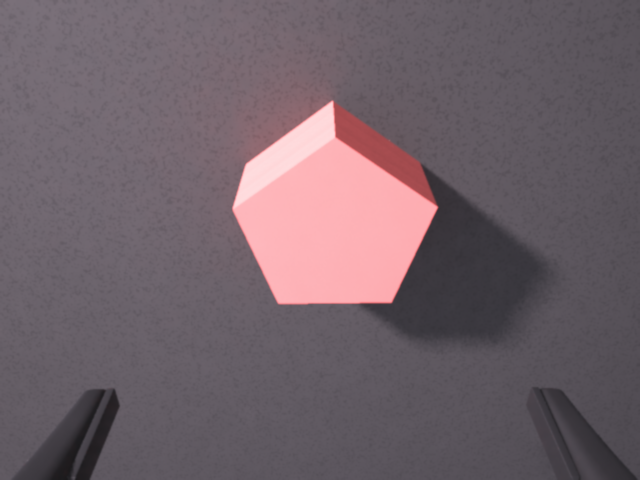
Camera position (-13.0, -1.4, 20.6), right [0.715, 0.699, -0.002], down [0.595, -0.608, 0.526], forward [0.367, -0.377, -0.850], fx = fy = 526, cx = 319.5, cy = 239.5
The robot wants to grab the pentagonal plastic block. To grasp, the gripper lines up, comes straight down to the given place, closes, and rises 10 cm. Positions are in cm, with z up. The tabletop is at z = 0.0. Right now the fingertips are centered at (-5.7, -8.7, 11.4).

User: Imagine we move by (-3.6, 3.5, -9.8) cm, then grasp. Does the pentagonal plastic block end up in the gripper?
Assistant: No.

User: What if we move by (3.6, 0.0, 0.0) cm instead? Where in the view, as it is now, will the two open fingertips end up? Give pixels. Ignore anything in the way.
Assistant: (230, 459) and (602, 459)

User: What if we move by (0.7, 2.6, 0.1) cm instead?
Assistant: (200, 359) and (638, 358)
